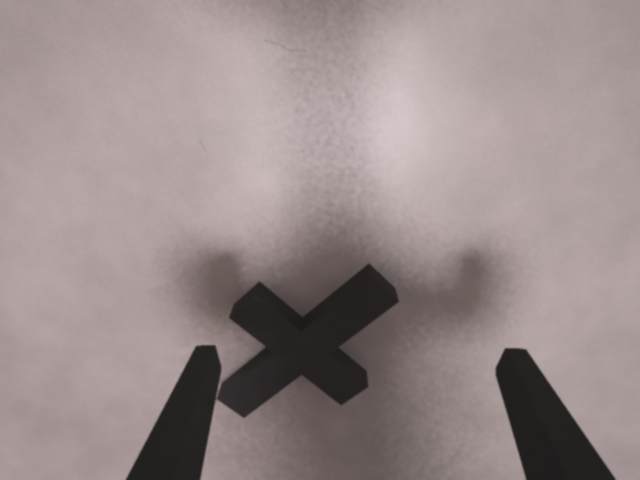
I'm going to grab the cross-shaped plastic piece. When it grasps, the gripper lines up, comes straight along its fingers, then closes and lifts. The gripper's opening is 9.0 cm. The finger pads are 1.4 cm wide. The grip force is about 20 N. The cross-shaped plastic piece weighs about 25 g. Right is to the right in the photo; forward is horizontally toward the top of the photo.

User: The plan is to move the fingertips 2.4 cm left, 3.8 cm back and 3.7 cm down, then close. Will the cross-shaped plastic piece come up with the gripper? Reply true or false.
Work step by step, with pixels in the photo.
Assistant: Open fingertips: (193, 364) and (396, 367)
Their height above the table: 1.5 cm
Way in: clear.
Between the pads: nothing. They close 0.3 cm short of it.
Answer: false
